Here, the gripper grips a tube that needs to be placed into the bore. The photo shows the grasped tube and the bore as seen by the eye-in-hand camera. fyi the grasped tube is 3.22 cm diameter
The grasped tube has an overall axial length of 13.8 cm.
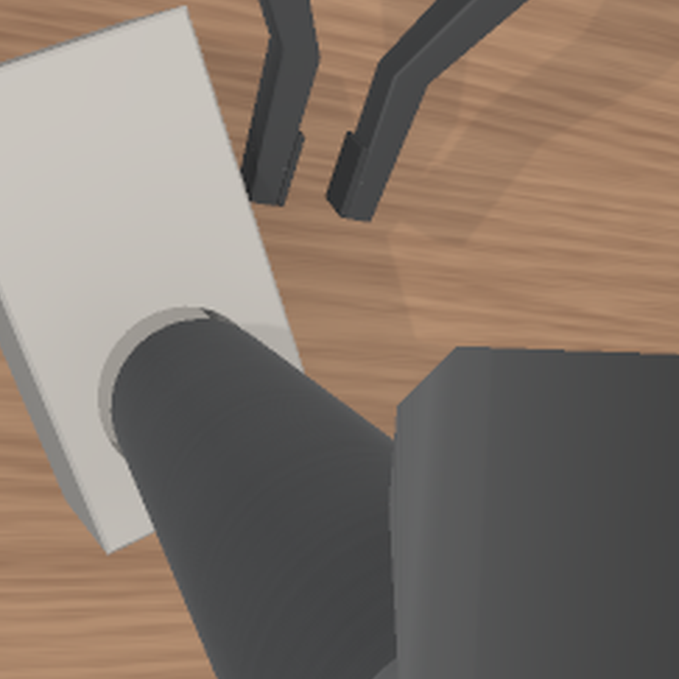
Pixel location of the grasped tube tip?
(199, 406)
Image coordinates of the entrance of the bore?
(183, 393)
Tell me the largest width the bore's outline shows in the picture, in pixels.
175
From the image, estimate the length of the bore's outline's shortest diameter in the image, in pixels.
161
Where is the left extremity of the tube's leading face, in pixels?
(111, 412)
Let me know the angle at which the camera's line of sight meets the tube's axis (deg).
16
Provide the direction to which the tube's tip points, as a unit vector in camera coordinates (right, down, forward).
[-0.26, -0.22, 0.94]
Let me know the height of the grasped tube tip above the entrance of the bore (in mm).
11
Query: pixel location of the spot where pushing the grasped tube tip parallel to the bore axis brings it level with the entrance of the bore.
(180, 393)
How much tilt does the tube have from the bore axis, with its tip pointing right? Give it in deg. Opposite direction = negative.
9
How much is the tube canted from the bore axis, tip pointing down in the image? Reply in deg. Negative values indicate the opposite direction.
1
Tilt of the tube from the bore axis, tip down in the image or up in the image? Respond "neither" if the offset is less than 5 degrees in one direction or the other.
neither
